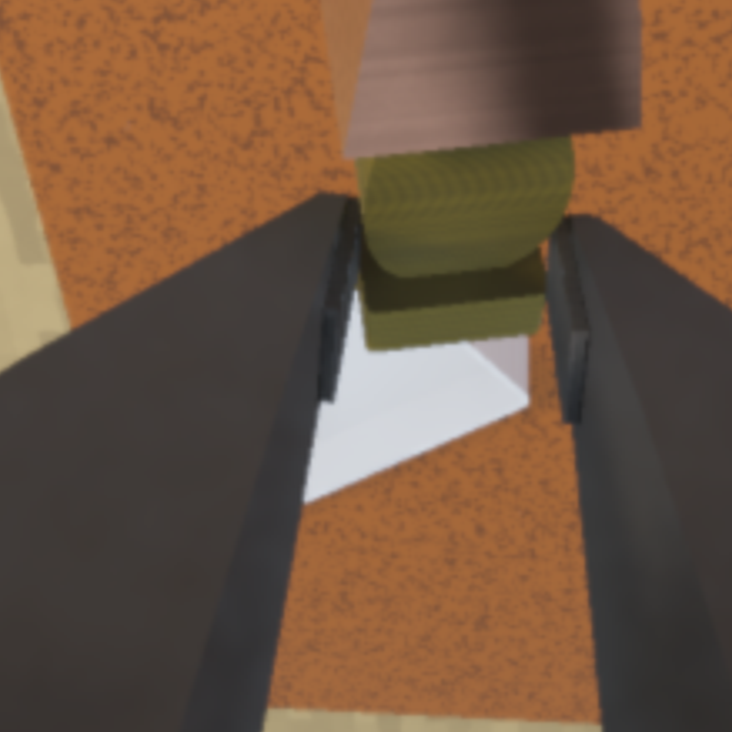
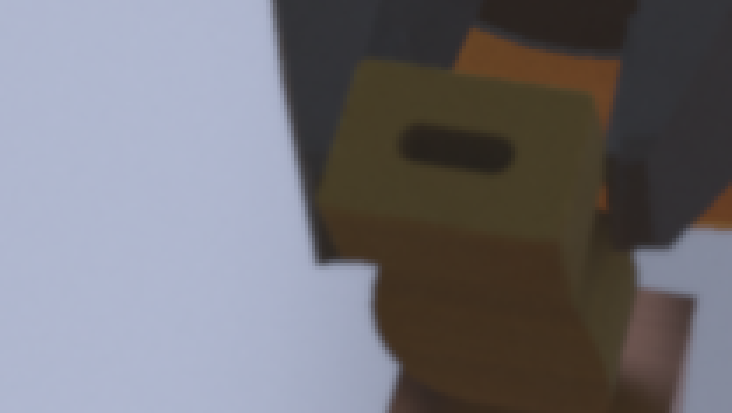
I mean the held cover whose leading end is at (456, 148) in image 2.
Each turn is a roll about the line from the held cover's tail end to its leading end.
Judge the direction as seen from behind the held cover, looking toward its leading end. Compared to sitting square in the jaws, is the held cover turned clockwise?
No
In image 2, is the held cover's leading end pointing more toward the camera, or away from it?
Toward
